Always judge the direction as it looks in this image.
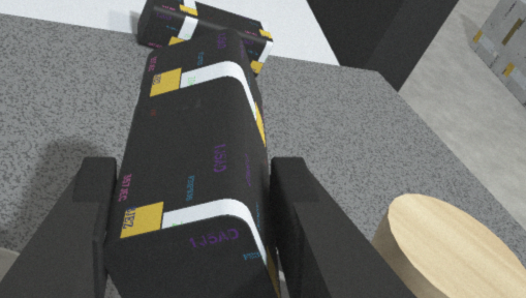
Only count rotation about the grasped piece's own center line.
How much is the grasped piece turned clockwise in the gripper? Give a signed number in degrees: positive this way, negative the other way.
-20
